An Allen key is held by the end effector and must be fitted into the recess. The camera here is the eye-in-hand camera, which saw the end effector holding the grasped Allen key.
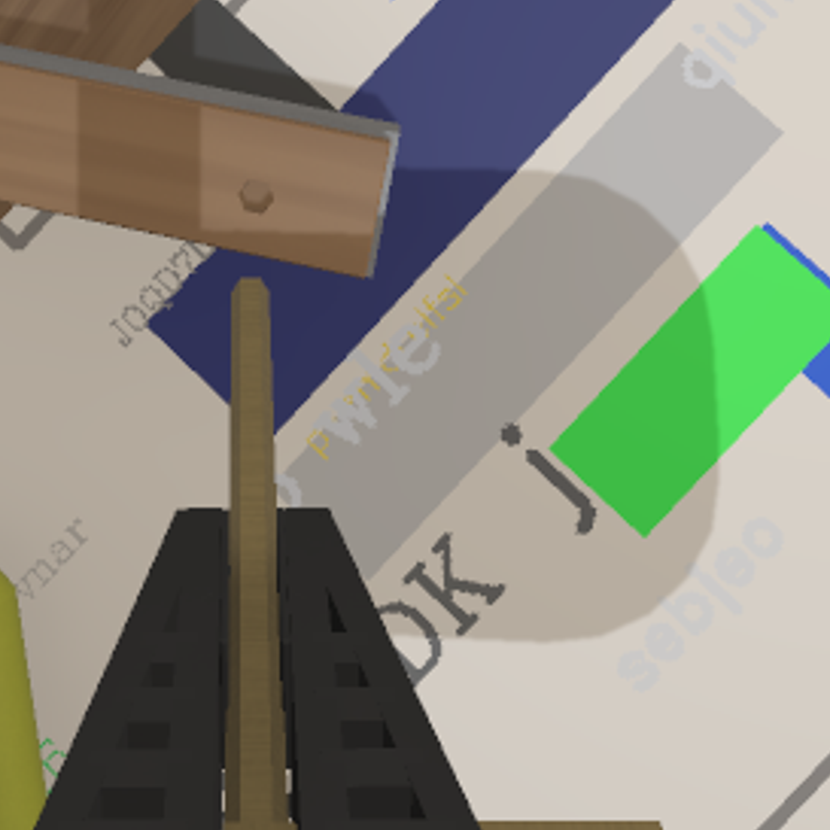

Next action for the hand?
Swing the Allen key's tail end 6° left and 19° up in the image, pivoting on its leading end. Twist it 11° clockwise, as seen from its tail end. Move the Allen key 1 mm left and 10 mm up in the image. Then slide it straight in.
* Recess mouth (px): (256, 196)
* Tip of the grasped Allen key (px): (250, 290)
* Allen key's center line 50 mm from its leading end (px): (253, 564)
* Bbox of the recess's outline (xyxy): [238, 179, 273, 213]
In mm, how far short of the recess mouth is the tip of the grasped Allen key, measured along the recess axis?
Unclear from nearly end-on: roughly 11 to 32 mm. A look from the side would help.
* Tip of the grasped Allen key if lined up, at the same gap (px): (242, 211)
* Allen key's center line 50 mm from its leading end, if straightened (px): (193, 383)
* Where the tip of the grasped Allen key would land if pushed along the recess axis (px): (263, 268)
